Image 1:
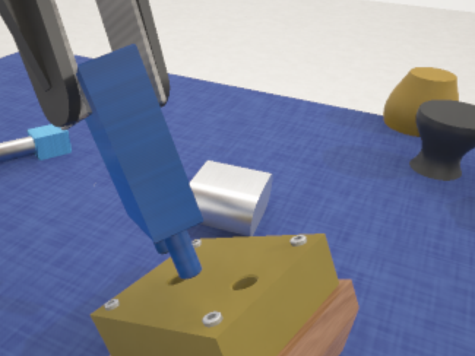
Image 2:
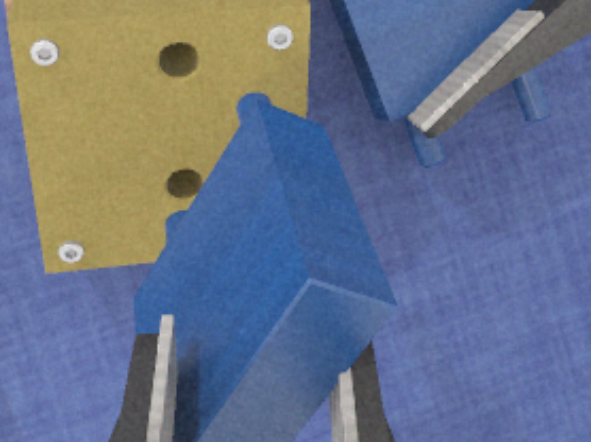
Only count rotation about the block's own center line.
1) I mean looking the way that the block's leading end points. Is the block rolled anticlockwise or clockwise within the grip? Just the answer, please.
clockwise
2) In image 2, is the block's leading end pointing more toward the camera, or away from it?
away
